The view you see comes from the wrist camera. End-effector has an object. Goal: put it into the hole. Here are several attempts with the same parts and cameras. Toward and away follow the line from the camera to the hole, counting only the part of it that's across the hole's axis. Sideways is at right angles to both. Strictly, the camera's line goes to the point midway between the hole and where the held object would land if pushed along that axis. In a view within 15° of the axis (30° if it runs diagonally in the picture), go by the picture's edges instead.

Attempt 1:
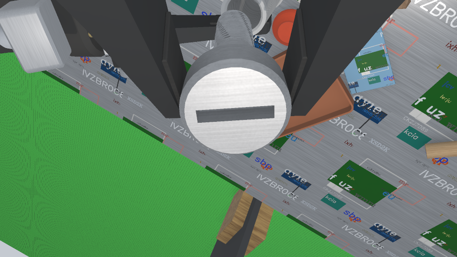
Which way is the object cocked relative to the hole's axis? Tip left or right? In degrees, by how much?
left, 17 degrees
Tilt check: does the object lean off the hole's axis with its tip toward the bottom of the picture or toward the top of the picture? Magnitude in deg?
down, 3 degrees
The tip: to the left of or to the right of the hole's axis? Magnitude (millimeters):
left, 1.4 mm

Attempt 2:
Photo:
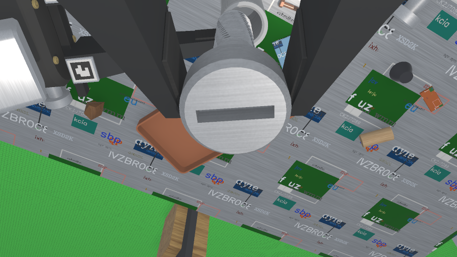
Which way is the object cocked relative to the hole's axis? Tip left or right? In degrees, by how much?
0 degrees
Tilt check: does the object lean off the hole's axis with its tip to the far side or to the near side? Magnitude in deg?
0 degrees
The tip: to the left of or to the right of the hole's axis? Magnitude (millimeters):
left, 5.7 mm

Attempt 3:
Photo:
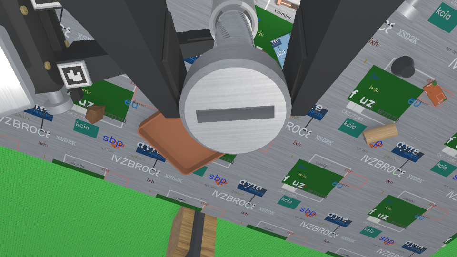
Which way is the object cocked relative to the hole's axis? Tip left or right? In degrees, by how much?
0 degrees
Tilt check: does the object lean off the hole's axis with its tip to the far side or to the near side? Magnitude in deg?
0 degrees
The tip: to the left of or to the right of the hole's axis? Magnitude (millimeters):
0.0 mm

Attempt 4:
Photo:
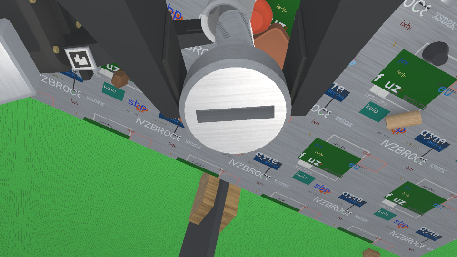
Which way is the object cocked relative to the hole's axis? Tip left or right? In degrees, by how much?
left, 5 degrees
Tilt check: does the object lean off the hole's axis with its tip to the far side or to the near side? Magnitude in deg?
far side, 9 degrees
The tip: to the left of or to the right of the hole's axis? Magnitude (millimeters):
right, 5.3 mm

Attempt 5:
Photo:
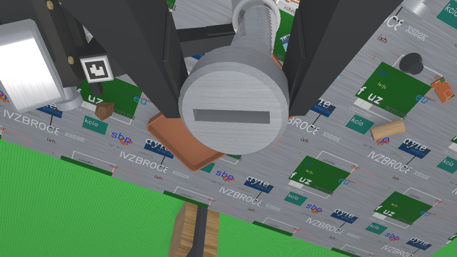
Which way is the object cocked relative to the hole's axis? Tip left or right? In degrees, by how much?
right, 10 degrees
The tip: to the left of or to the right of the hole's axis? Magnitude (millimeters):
right, 1.8 mm

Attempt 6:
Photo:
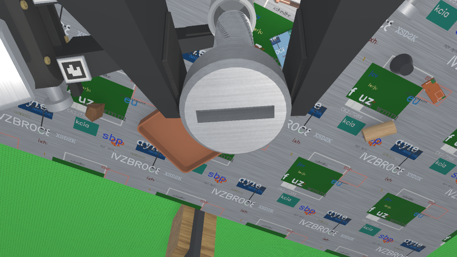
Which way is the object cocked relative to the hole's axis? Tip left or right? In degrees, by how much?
0 degrees
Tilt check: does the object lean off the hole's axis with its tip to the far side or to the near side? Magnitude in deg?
0 degrees
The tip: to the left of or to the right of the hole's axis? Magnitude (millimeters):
right, 0.8 mm

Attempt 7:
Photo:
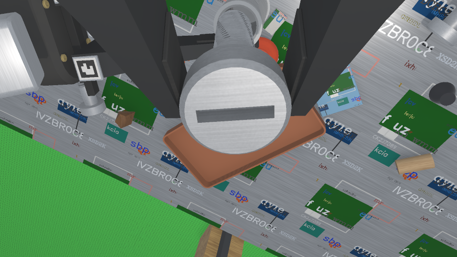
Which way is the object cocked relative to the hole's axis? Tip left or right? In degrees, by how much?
left, 9 degrees
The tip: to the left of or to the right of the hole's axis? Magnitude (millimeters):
left, 1.8 mm

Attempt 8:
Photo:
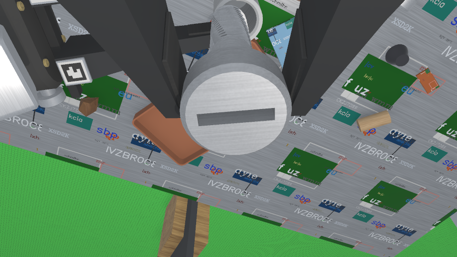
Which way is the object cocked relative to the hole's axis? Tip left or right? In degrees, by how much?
0 degrees
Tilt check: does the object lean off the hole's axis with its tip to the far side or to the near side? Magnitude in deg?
0 degrees
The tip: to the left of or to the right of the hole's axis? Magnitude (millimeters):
left, 5.2 mm
